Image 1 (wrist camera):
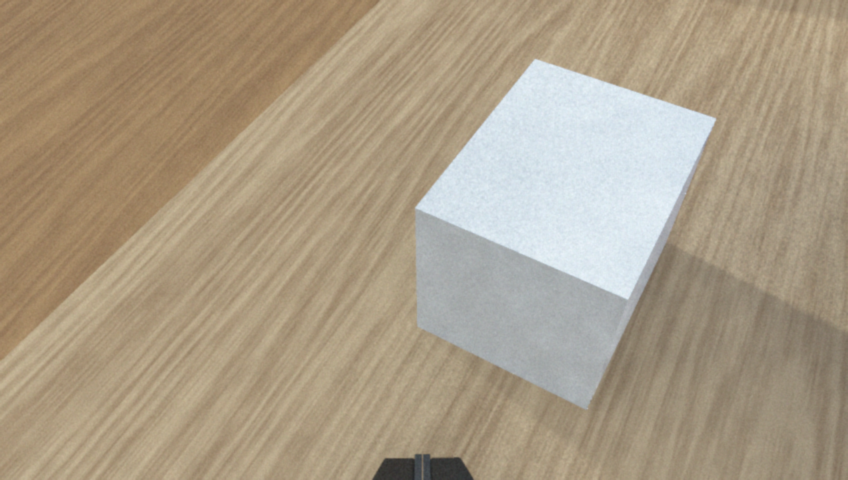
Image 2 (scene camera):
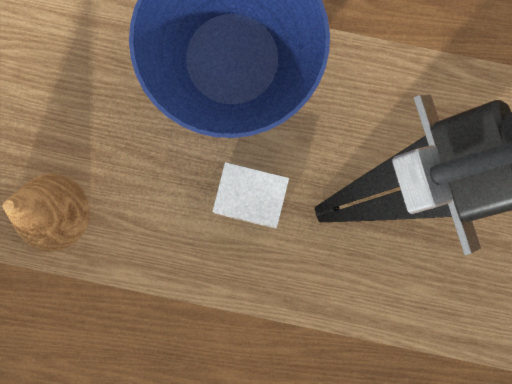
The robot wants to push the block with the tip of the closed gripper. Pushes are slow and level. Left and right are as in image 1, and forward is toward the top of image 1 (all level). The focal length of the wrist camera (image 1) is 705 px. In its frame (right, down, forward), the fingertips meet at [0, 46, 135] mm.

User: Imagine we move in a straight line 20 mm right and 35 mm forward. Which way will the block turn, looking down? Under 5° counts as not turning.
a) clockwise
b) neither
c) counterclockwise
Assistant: b
